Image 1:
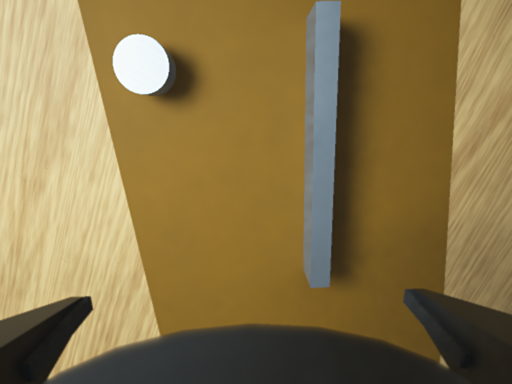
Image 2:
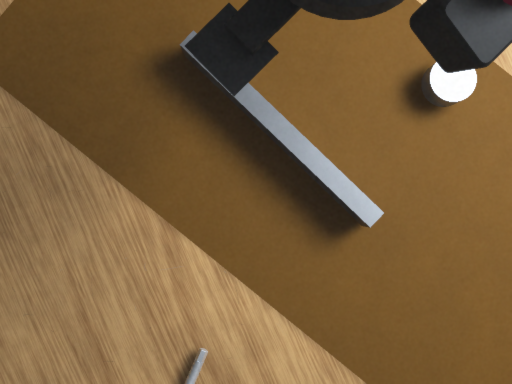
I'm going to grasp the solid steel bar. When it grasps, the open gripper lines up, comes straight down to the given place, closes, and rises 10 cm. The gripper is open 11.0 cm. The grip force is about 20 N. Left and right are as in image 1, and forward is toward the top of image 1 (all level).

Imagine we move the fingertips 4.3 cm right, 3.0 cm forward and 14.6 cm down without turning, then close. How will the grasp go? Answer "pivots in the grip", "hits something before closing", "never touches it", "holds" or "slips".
holds
